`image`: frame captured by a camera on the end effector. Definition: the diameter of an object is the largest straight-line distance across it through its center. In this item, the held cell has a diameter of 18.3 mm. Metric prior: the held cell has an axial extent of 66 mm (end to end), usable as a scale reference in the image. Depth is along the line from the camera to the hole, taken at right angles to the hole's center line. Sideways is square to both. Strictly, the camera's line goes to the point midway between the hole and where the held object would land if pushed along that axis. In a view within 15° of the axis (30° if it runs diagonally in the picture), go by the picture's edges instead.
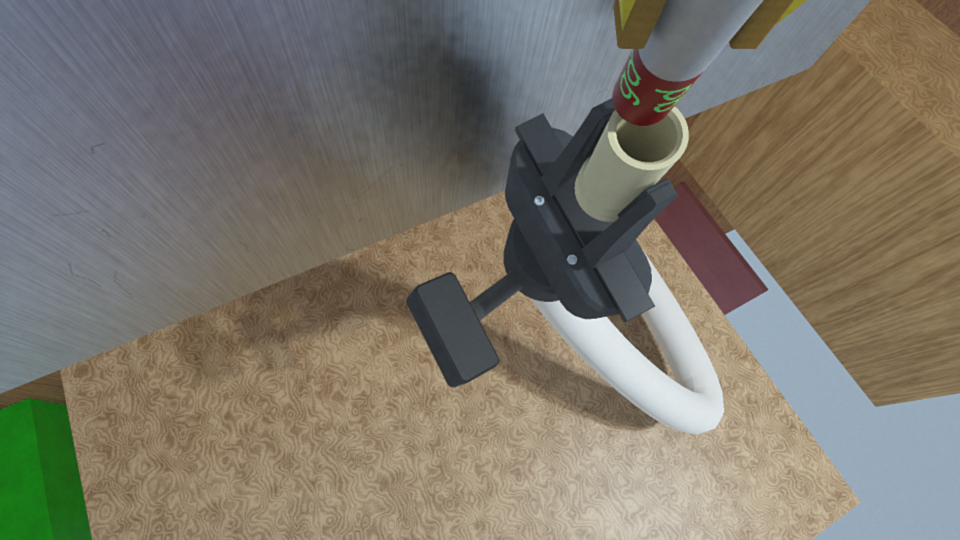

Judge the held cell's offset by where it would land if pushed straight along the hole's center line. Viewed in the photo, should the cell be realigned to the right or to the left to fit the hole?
Right
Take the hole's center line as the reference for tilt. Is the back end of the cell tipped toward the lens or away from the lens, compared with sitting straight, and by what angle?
Toward the lens, 6.5°
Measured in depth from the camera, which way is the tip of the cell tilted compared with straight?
Away from the camera
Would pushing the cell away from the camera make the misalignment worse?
Yes
